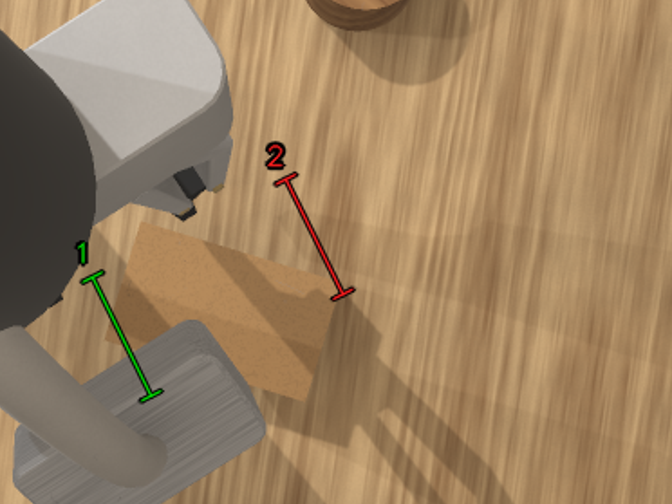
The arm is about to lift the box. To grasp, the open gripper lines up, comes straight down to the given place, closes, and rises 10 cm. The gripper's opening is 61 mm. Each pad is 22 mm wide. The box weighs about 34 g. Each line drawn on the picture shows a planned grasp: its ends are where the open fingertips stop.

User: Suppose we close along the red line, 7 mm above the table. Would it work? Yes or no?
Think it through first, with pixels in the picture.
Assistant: Open fingertips: [285, 179] and [342, 294]
Way in: a finger hits the box at [326, 305].
Answer: No
